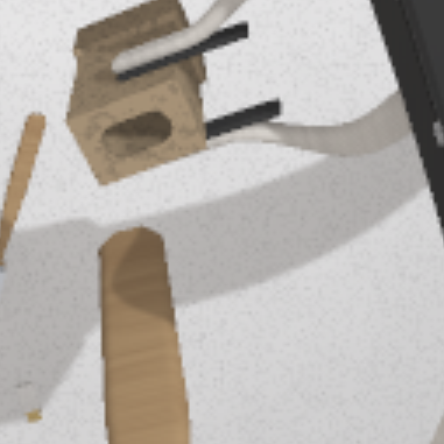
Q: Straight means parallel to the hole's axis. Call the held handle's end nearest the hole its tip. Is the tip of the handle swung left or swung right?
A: It's swung left.
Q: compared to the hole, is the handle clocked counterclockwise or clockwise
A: clockwise
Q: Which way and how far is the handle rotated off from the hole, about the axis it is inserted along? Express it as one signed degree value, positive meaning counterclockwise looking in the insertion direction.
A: -10°
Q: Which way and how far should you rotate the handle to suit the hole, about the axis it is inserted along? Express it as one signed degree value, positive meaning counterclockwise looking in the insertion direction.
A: +10°
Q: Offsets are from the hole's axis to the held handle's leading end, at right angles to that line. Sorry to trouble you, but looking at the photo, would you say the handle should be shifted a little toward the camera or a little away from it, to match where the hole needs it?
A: toward
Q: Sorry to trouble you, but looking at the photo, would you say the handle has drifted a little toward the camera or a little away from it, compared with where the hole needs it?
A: away
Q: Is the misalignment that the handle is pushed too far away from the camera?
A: Yes
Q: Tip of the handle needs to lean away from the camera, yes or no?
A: No
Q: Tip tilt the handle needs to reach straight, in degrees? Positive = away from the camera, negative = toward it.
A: -2°
